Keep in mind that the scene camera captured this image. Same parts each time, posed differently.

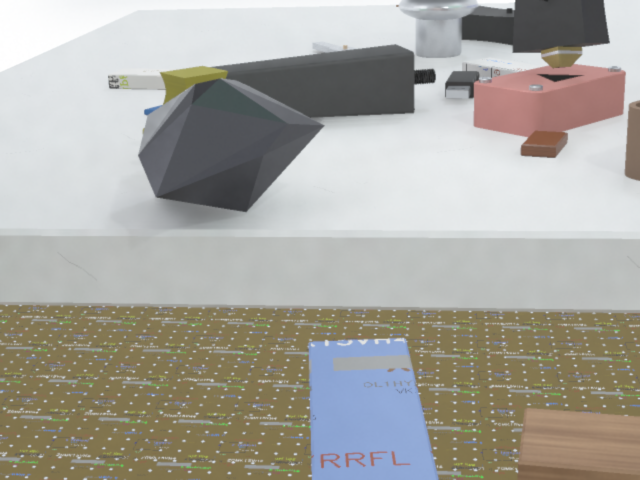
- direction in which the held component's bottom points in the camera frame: [0.07, 0.99, 0.09]

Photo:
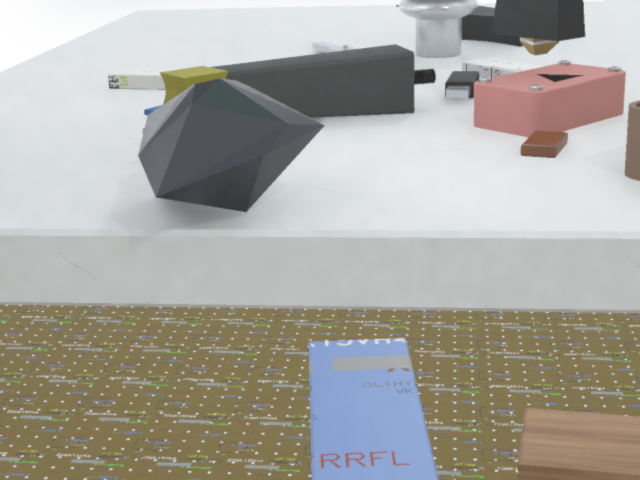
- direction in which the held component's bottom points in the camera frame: [0.03, 0.95, 0.31]

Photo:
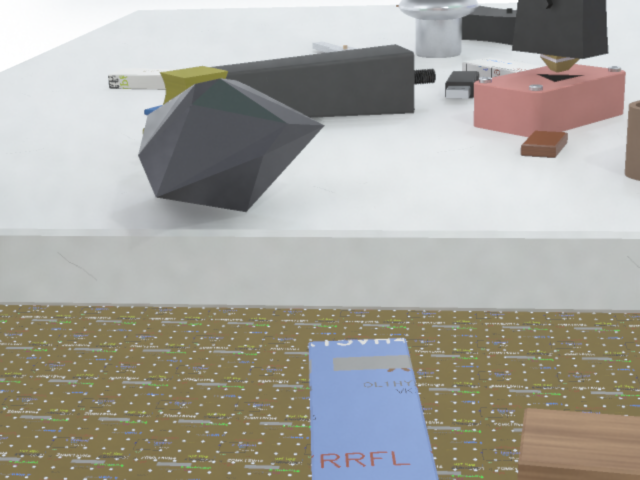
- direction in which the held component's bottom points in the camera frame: [0.03, 0.94, 0.33]

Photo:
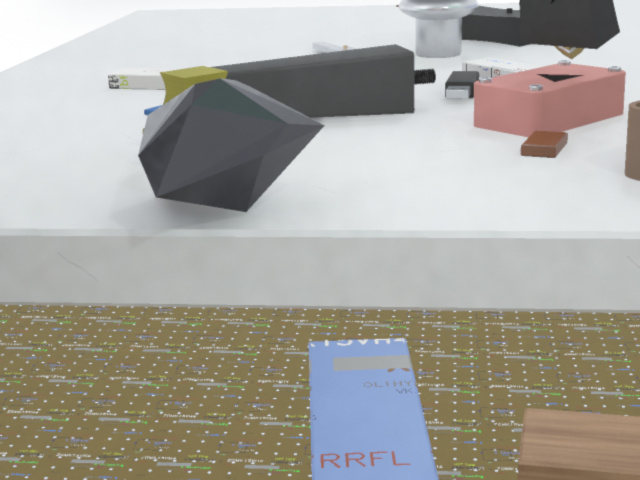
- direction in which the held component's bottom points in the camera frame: [0.24, 0.85, 0.48]

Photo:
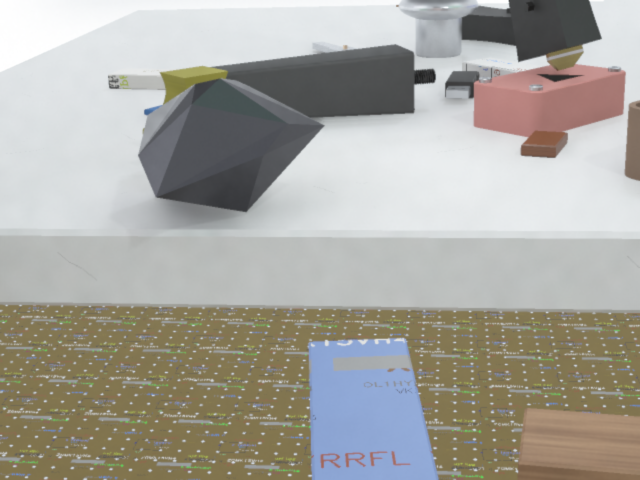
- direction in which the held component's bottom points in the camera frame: [0.25, 0.96, 0.10]

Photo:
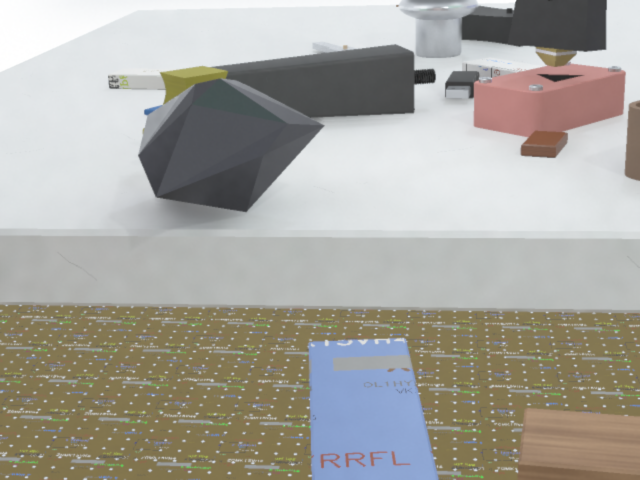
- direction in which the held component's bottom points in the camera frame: [-0.03, 0.96, 0.27]

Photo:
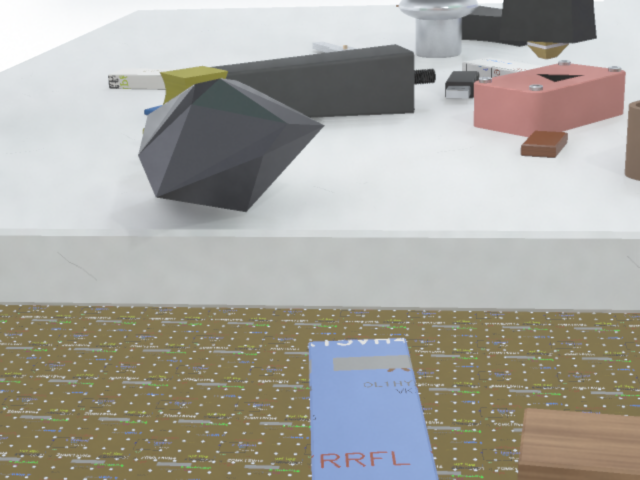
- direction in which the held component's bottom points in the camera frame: [0.05, 0.95, 0.30]

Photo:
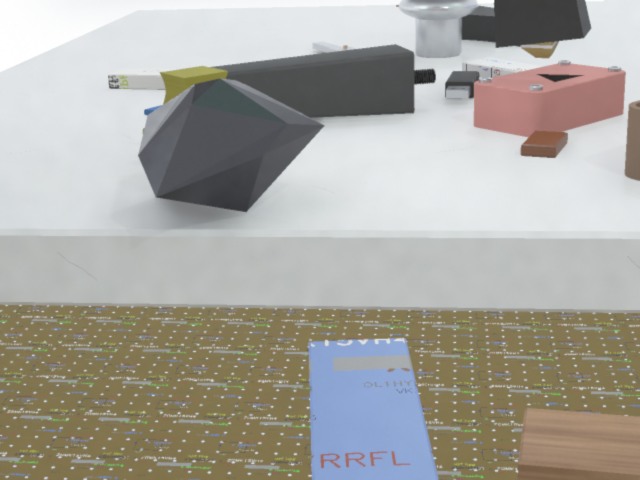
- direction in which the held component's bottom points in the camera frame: [0.19, 0.92, 0.35]
